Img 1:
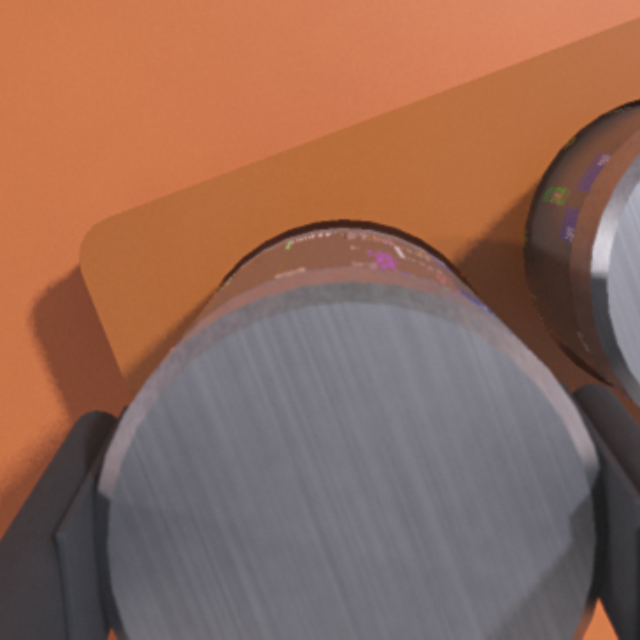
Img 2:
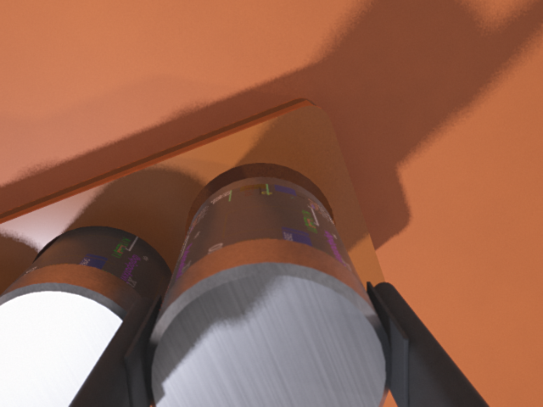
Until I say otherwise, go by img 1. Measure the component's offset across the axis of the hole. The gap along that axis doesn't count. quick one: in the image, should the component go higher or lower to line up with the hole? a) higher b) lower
b

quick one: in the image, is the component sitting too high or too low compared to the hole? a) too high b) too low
a
